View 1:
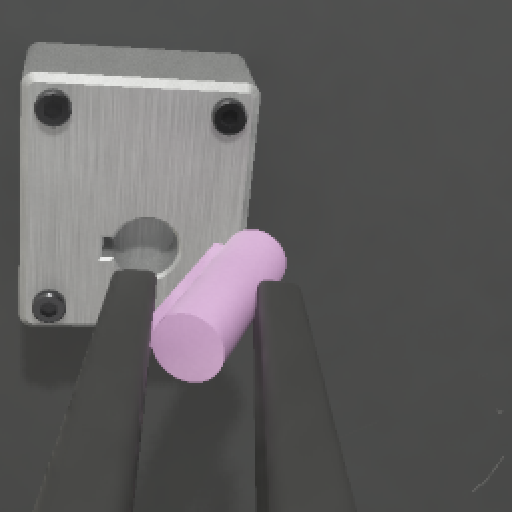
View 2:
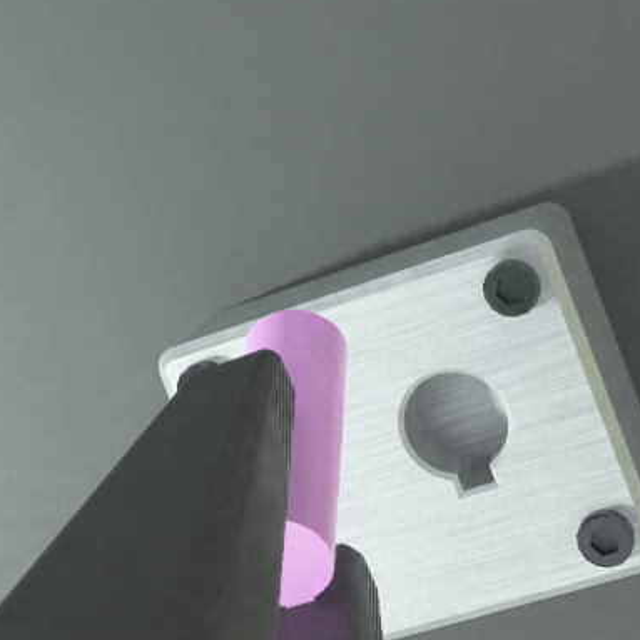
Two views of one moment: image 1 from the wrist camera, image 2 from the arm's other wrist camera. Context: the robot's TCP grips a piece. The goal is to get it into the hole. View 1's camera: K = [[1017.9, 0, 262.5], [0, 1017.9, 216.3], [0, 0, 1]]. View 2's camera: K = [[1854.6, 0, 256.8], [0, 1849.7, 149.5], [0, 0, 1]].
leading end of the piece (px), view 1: (254, 259)
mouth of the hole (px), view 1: (145, 249)
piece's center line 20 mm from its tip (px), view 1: (213, 313)
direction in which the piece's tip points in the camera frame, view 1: [0.30, -0.37, 0.88]
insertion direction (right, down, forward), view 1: [-0.15, -0.42, 0.89]
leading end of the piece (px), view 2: (295, 351)
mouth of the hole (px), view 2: (454, 424)
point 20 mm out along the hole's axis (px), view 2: (422, 478)
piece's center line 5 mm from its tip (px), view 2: (292, 381)
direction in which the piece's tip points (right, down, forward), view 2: [0.08, -0.54, 0.84]
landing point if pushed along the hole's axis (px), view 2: (337, 310)
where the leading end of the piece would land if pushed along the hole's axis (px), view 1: (239, 211)
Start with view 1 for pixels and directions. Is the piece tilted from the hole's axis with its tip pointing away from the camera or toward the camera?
away
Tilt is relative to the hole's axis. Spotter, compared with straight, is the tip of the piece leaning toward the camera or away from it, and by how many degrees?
Away from the camera, 7°
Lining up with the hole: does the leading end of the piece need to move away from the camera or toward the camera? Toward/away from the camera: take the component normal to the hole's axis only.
away
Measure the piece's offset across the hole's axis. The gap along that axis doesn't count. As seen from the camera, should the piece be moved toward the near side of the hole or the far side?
far
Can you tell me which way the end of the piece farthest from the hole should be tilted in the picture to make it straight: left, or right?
Right
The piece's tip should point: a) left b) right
a
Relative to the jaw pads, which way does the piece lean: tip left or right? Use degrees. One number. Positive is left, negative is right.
-20
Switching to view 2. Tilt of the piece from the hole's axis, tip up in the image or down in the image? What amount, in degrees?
24° up
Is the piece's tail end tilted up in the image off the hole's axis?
no
